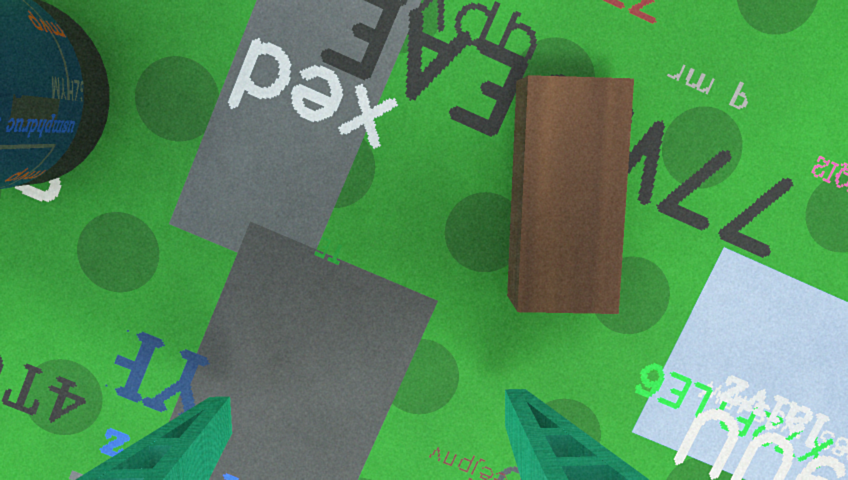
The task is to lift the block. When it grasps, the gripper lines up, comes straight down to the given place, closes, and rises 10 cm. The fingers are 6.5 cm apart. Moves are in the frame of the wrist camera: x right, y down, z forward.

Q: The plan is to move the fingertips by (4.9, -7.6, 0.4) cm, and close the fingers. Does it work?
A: Yes.

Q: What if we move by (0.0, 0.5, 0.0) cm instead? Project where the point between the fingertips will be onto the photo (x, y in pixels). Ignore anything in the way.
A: (368, 430)

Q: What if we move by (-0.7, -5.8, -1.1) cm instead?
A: (333, 160)
